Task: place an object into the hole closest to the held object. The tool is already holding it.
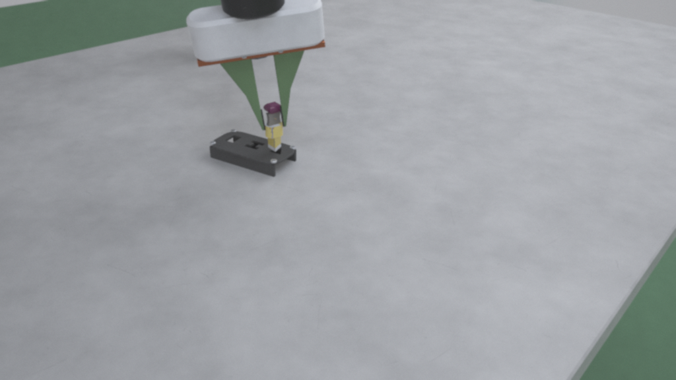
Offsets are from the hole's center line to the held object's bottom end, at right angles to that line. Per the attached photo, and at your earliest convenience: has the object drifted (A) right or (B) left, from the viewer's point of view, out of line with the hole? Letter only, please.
B
